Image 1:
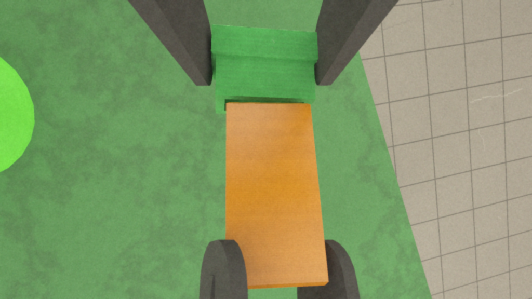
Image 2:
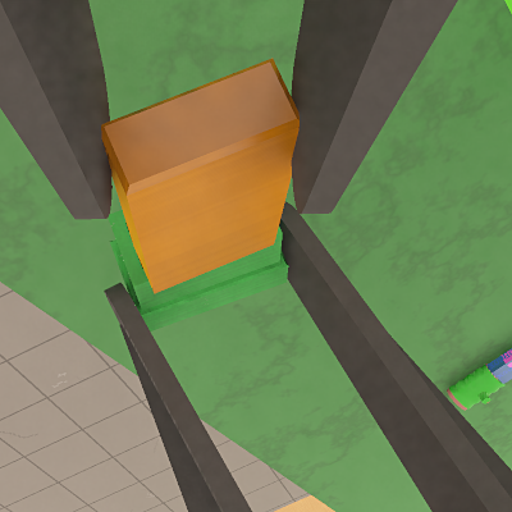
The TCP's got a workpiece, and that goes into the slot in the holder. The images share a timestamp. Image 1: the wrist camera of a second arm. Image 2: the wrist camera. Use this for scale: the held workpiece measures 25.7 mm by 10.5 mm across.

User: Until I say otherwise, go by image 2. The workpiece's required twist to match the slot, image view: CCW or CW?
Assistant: CW
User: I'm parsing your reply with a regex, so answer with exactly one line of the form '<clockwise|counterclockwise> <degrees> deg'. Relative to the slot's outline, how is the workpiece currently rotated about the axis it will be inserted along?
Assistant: counterclockwise 3 deg
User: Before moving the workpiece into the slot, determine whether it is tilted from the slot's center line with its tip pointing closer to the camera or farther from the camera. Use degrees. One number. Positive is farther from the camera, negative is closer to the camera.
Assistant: 8
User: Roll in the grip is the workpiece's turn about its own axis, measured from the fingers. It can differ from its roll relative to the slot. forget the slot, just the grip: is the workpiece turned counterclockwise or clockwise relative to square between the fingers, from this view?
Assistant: counterclockwise
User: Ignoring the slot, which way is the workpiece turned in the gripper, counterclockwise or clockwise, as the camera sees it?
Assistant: It's turned counterclockwise in the gripper.
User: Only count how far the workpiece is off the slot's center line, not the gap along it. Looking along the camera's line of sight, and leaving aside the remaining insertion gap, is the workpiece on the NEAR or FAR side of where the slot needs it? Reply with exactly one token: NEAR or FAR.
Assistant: NEAR
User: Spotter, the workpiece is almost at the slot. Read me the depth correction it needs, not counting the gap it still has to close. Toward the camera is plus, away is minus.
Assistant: -7 mm
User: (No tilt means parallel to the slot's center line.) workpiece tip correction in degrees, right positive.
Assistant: 2
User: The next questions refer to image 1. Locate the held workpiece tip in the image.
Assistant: (267, 109)
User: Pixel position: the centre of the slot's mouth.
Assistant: (263, 106)
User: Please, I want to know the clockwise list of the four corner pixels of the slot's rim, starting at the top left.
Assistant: (224, 98), (304, 102), (296, 113), (224, 110)
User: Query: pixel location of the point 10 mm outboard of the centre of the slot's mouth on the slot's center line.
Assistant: (263, 134)
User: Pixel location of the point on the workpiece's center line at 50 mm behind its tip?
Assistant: (274, 278)
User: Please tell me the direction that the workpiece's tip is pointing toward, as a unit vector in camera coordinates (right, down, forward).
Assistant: [-0.04, -0.94, 0.35]
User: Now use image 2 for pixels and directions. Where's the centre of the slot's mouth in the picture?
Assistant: (194, 224)
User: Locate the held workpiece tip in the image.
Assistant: (204, 246)
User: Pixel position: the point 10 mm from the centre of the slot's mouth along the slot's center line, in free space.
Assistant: (190, 200)
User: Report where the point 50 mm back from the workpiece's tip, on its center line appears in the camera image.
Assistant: (201, 129)
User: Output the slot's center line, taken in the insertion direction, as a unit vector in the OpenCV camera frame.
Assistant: [0.02, 0.29, 0.96]
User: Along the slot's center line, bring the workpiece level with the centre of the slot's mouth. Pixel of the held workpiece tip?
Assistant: (205, 254)
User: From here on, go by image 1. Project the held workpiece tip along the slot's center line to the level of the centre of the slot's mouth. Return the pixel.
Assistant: (266, 98)
